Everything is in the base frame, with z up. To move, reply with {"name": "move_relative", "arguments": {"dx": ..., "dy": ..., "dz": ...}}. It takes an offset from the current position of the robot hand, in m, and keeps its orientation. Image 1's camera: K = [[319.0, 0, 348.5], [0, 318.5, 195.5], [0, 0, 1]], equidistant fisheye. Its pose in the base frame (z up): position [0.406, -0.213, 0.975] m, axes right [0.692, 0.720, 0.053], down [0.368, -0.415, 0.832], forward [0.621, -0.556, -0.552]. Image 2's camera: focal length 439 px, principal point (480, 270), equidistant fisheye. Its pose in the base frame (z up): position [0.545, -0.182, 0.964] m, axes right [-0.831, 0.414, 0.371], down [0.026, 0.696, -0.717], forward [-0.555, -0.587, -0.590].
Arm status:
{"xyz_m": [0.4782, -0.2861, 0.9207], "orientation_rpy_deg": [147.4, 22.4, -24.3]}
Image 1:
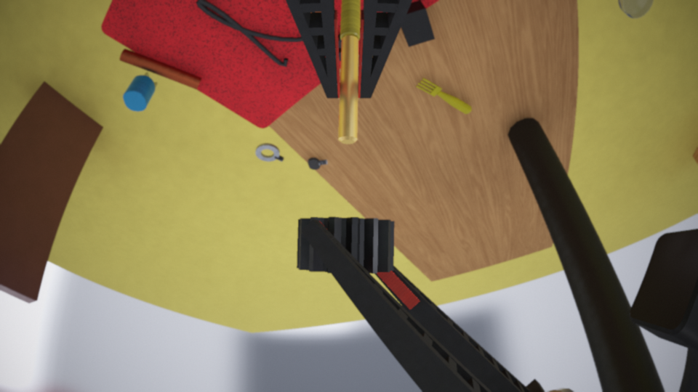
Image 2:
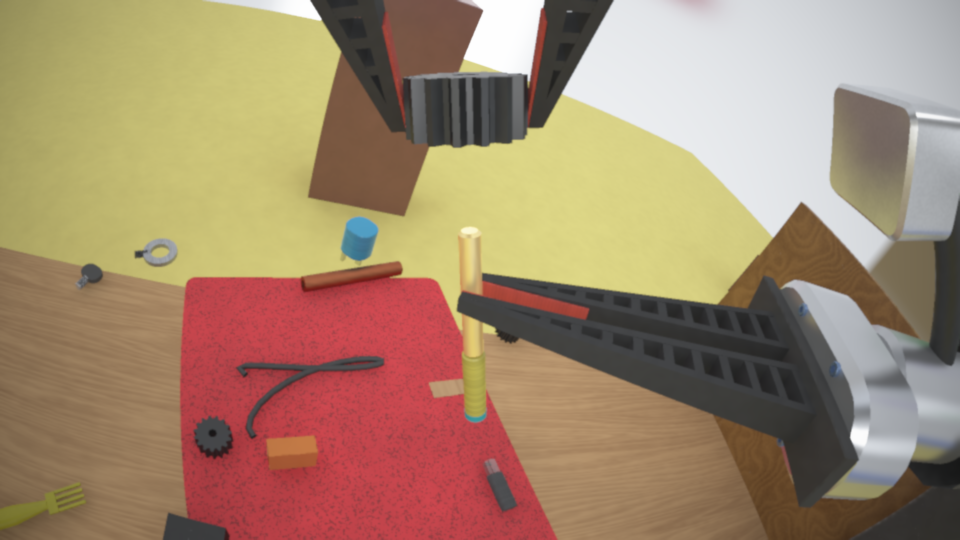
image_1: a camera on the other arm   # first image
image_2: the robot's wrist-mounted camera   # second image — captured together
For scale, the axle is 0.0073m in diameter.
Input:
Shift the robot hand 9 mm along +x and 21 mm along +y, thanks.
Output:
{"name": "move_relative", "arguments": {"dx": 0.0090, "dy": 0.0210, "dz": 0.0000}}

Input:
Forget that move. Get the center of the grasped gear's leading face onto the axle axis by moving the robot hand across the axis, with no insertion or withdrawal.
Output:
{"name": "move_relative", "arguments": {"dx": 0.0000, "dy": 0.0000, "dz": 0.0000}}
